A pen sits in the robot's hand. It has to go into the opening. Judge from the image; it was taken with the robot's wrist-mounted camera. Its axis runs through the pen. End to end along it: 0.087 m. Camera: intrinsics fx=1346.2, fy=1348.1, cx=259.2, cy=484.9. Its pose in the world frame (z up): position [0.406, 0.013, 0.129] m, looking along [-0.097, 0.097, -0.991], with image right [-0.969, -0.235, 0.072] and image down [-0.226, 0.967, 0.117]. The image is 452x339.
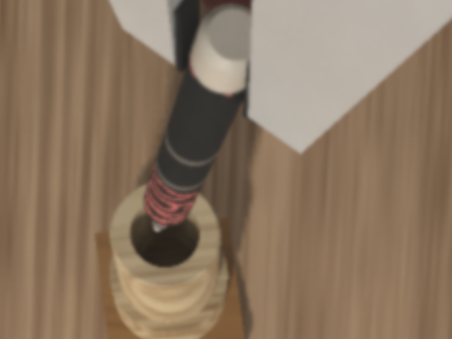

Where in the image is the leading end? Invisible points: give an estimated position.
(157, 228)

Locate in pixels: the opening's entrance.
(165, 233)

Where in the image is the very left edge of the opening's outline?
(129, 236)

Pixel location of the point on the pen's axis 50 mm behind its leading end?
(193, 138)

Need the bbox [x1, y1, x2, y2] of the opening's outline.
[129, 198, 200, 267]

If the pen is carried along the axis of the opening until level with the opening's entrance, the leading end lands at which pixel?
(157, 234)

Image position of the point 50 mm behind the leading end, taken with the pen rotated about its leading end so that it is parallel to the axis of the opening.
(146, 131)

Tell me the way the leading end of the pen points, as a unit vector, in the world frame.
[0.06, 0.20, -0.98]

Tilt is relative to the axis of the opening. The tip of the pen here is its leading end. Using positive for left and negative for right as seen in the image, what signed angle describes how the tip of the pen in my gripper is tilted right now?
7.5°

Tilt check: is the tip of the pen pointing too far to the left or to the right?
left

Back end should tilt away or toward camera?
away

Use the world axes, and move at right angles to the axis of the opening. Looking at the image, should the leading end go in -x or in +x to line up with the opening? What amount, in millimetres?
-x, 1.3 mm

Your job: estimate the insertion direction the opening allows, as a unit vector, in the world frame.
[-0.07, 0.19, -0.98]
